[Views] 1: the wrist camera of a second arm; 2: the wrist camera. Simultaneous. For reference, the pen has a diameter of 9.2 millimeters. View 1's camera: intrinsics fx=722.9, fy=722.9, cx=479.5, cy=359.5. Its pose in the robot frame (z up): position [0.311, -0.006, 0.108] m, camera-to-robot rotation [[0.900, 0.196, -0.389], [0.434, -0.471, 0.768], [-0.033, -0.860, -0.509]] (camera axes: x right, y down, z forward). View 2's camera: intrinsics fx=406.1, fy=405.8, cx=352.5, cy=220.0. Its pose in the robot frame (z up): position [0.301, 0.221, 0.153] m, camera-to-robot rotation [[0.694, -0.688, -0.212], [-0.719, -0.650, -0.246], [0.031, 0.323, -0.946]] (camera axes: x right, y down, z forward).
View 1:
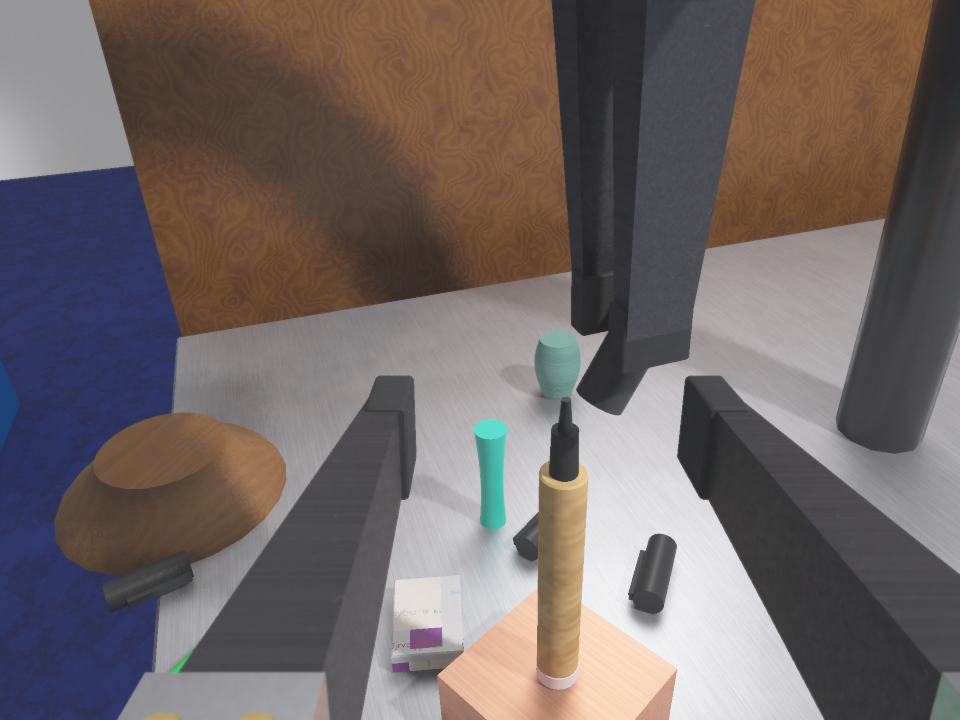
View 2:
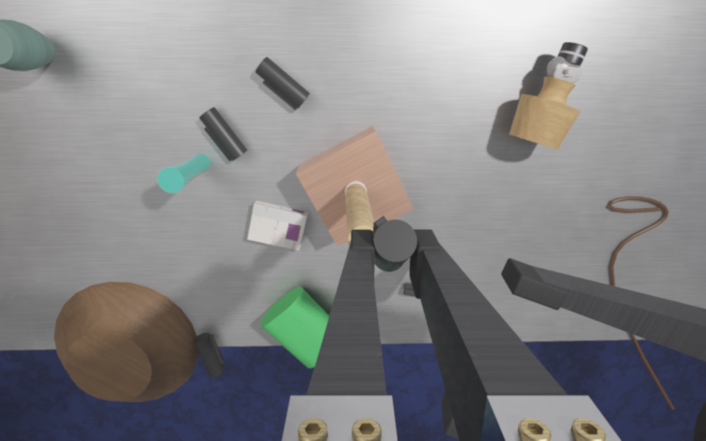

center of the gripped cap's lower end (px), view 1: (598,401)
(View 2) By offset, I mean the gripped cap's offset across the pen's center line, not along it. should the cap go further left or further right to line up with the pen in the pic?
further left
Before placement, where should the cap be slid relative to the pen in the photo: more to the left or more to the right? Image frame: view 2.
It should be slid more to the left.
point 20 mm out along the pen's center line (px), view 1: (568,338)
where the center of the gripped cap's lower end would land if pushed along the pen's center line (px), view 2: (387,251)
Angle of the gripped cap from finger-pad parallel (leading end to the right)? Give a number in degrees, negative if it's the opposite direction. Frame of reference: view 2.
+2
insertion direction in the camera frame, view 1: [0.03, 0.86, 0.51]
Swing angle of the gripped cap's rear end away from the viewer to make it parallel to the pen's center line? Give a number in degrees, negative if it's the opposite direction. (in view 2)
+31
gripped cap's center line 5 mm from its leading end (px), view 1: (607,386)
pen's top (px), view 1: (566,399)
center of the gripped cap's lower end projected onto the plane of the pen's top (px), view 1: (597,412)
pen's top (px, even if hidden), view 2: (366,263)
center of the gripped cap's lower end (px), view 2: (388,255)
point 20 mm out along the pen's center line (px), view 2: (369,284)
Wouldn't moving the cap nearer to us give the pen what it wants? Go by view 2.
No
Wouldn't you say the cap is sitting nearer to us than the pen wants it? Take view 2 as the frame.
Yes
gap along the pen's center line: 3.7 mm
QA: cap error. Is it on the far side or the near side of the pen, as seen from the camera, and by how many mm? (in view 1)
Near side, 6.0 mm
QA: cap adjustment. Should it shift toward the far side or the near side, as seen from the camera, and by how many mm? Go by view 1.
Far side, 6.0 mm
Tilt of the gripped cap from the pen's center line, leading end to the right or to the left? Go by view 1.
left
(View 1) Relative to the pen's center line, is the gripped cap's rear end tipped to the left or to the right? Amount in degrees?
26 degrees right
